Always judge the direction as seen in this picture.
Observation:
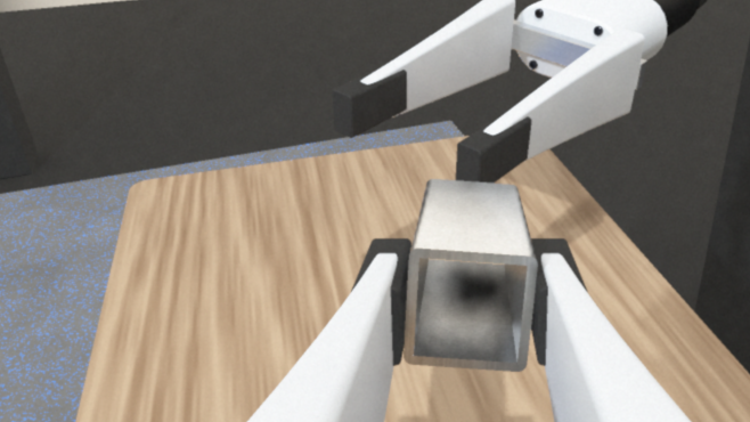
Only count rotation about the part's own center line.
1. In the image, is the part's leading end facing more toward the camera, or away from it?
away

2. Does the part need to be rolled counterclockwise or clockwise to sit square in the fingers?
counterclockwise
